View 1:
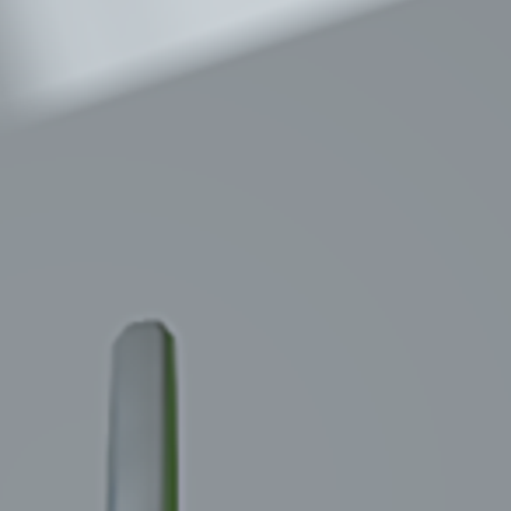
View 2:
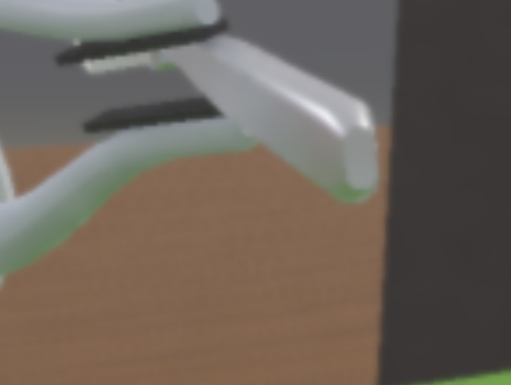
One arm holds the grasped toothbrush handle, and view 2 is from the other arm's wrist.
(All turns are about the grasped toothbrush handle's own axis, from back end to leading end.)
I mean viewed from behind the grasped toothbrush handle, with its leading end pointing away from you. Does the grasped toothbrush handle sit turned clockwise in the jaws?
no
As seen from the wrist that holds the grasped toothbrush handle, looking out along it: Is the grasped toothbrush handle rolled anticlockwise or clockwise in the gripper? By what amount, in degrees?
anticlockwise, 14 degrees
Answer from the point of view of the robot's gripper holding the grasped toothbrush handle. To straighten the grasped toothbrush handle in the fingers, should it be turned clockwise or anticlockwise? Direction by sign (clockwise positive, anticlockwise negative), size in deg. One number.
14
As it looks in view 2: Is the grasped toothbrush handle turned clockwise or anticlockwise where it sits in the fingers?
clockwise
